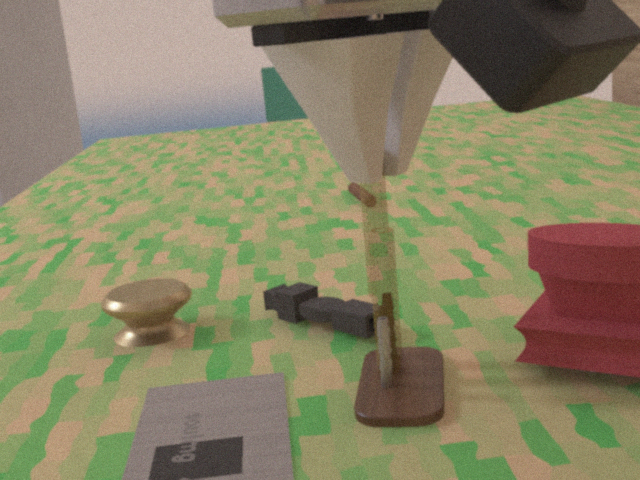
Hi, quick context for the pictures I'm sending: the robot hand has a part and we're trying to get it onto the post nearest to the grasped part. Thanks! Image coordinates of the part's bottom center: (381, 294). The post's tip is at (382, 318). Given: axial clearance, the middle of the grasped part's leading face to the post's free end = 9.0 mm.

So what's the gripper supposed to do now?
It's lined up and straight, so slide it straight on.
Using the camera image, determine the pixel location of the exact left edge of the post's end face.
(377, 318)
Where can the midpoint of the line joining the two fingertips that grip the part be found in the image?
(378, 178)
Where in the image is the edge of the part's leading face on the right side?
(393, 293)
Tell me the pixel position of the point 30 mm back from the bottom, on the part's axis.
(374, 212)
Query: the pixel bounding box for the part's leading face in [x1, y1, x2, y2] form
[368, 290, 393, 298]
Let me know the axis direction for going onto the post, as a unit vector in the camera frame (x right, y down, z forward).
[0.09, 0.96, 0.26]
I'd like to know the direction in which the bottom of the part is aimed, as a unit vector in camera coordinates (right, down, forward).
[0.09, 0.96, 0.26]
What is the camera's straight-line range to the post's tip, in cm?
29.6 cm
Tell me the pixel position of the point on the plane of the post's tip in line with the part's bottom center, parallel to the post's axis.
(382, 318)
